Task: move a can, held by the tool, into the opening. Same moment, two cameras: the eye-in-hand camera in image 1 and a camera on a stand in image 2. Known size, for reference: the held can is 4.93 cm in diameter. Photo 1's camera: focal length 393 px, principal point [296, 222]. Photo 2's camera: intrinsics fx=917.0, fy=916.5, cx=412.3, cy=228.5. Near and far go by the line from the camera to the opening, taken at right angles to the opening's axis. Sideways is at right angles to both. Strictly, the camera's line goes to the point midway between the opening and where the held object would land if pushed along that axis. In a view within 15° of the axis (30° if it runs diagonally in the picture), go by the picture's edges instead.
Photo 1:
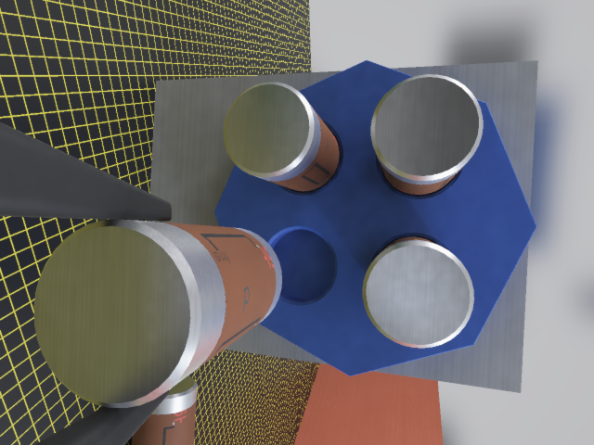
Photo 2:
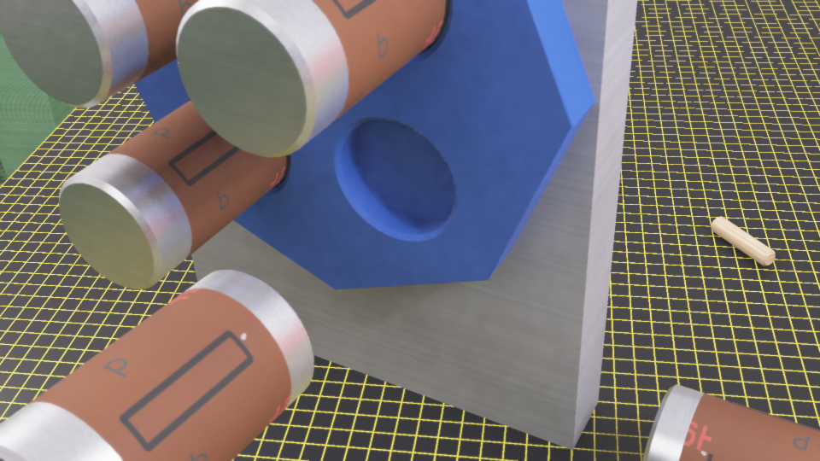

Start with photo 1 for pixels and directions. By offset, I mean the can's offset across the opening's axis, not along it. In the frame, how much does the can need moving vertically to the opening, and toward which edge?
4.5 mm, toward the bottom edge
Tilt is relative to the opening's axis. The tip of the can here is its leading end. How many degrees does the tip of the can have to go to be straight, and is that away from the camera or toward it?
5°, toward the camera
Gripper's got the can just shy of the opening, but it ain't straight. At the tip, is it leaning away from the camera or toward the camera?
Away
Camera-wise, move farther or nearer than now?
Nearer
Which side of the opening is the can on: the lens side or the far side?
the far side
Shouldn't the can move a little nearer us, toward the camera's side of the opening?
Yes
